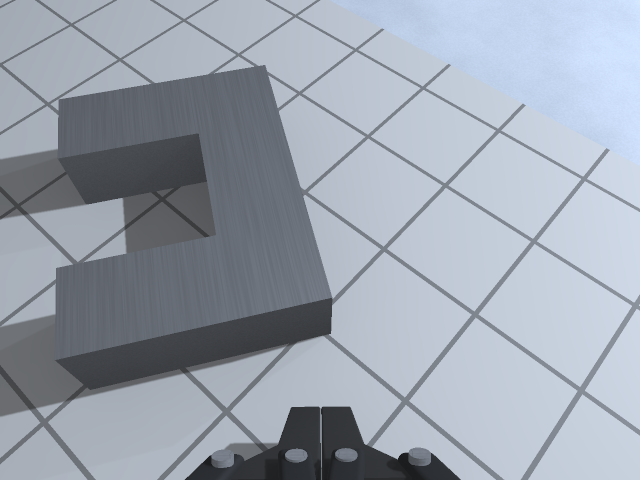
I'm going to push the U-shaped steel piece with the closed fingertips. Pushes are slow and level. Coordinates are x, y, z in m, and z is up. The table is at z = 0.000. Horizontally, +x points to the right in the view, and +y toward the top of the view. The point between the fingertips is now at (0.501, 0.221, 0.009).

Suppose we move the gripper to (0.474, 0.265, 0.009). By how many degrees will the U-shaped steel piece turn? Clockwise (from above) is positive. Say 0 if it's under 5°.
0
